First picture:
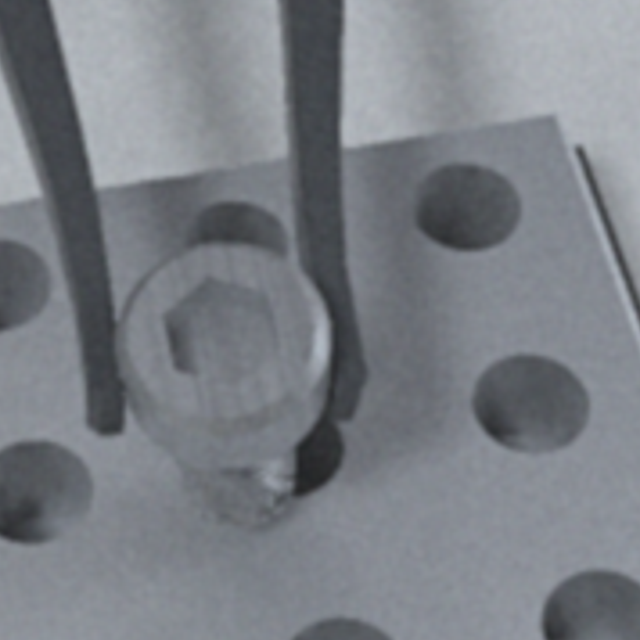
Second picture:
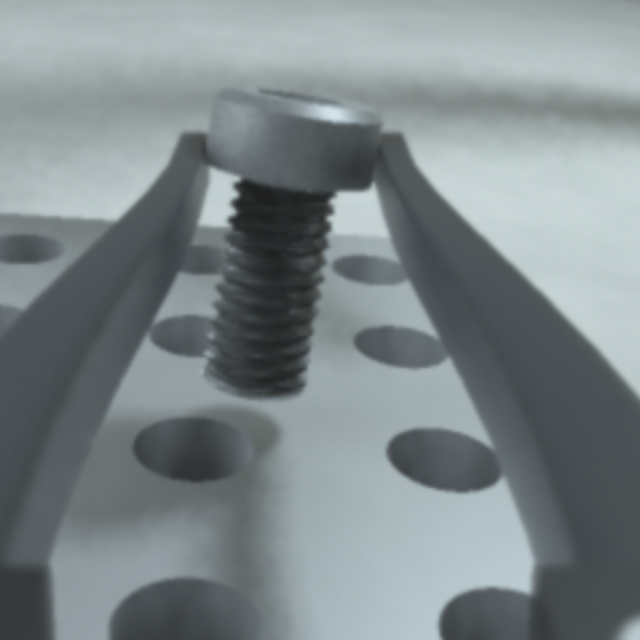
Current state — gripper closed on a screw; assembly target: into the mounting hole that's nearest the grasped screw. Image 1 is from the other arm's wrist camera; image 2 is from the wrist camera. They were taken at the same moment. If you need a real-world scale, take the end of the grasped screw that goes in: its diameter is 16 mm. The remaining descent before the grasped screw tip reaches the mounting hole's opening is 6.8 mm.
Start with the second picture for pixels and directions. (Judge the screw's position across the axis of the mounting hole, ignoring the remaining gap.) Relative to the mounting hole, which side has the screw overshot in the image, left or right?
Right
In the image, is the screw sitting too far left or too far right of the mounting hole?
Right
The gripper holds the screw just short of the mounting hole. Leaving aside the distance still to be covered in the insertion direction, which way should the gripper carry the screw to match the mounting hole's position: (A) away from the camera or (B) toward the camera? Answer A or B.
B
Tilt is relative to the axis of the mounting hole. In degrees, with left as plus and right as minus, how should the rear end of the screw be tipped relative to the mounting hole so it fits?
+4°
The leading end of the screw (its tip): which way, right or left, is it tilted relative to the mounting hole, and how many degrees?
Left, 4°
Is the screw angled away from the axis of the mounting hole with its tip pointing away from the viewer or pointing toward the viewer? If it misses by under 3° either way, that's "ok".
toward
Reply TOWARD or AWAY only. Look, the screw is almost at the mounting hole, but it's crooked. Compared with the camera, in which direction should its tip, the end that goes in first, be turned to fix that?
AWAY
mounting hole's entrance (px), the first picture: (284, 446)
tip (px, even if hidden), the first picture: (238, 476)
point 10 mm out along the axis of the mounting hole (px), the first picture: (286, 408)
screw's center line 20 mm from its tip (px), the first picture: (231, 415)
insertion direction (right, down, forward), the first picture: [0.00, 0.43, 0.90]
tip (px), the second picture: (253, 382)
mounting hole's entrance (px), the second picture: (193, 447)
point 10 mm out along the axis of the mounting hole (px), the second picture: (198, 383)
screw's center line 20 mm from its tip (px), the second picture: (275, 251)
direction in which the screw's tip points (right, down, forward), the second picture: [-0.16, 0.98, 0.08]
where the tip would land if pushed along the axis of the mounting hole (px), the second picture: (250, 423)
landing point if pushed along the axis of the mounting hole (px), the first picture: (238, 501)
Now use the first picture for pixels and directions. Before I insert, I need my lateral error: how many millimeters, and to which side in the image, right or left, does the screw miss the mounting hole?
6.4 mm, left
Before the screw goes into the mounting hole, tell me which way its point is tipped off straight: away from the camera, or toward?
Away
